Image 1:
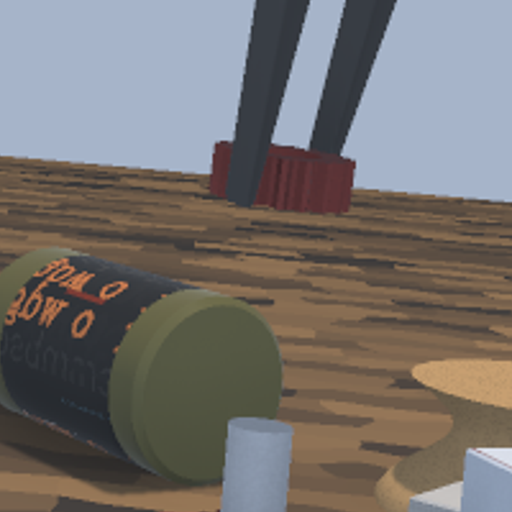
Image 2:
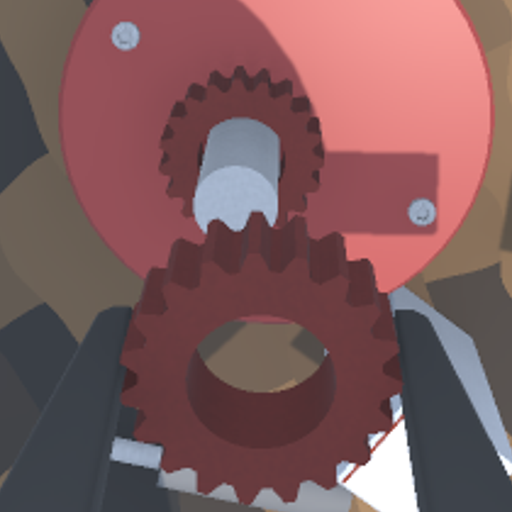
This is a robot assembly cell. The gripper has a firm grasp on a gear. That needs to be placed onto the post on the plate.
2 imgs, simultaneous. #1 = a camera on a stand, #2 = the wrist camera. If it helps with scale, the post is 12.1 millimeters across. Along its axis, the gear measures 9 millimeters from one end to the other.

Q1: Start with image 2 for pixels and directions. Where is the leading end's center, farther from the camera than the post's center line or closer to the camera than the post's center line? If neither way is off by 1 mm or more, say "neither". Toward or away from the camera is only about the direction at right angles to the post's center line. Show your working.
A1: Image 2: leading end at (263, 331), post at (235, 206)
Image 1: leading end at (278, 200), post at (260, 425)
Let g be the gap along the axis, d the offset away from image 2's camera, and s the offset to the right in image 2
s ≈ 4.5 mm
In image 2 it looks 12.3 mm out along the axis: 0.37 g + 0.93 d - 0.04 s = 12.3
In image 1 it looks 42.2 mm out along the axis: 0.98 g - 0.11 d + 0.19 s = 42.2
Solving: g = 41.8 mm, d = -3.2 mm
Answer: Closer
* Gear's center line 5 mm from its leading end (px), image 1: (282, 174)
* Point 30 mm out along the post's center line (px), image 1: (275, 267)
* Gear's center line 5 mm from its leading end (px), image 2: (262, 358)
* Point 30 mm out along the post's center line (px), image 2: (223, 302)
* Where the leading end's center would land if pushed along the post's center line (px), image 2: (269, 188)
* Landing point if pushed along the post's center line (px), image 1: (258, 418)
